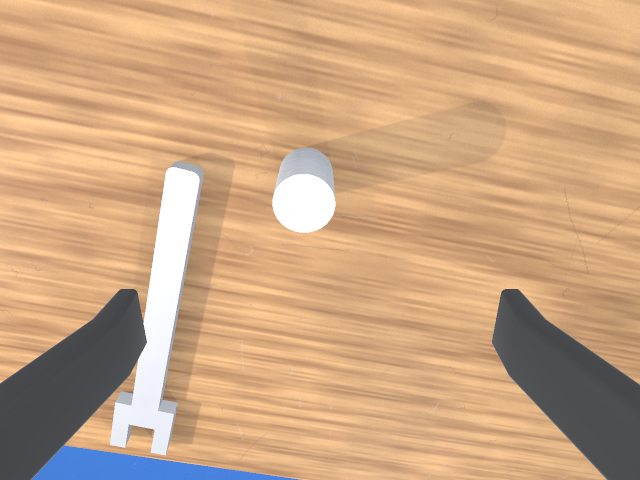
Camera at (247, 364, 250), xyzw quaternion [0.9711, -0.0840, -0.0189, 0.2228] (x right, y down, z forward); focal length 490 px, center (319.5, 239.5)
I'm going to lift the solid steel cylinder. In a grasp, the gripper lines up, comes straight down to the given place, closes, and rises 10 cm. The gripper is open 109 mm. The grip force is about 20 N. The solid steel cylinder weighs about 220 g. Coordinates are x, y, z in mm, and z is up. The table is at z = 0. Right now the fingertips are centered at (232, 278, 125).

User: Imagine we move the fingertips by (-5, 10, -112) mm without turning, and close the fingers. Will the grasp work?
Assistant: Yes.

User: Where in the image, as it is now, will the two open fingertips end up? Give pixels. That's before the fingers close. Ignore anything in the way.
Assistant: (198, 175) and (413, 175)

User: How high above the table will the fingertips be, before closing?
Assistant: 13 mm

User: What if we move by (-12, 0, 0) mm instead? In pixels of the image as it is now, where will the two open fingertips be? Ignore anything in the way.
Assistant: (105, 323) and (457, 323)

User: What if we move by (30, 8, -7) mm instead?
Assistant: (235, 270) and (587, 270)

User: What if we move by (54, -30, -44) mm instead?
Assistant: (328, 296) and (596, 296)

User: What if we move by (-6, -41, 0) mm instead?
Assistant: (165, 418) and (481, 418)

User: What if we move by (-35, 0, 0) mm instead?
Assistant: (34, 333) and (382, 334)

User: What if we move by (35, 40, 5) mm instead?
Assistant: (214, 184) and (635, 184)

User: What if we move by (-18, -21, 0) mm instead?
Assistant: (110, 379) and (441, 379)

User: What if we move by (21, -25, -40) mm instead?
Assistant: (246, 302) and (518, 302)
